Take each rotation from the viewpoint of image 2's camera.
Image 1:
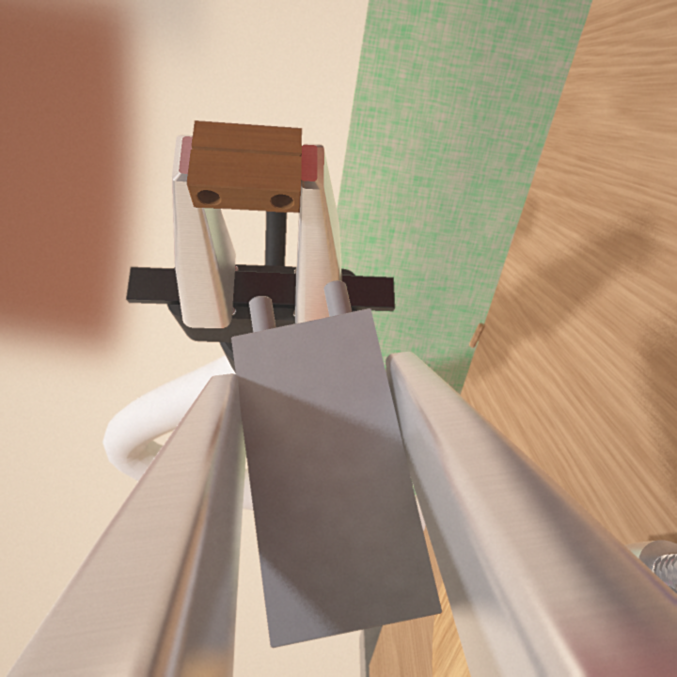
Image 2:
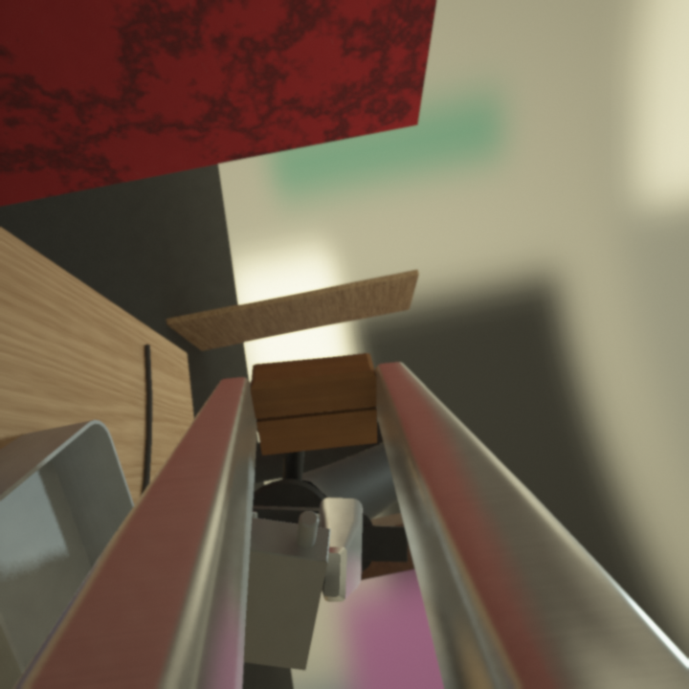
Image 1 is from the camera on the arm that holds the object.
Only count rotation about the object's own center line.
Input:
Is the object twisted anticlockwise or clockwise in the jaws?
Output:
clockwise
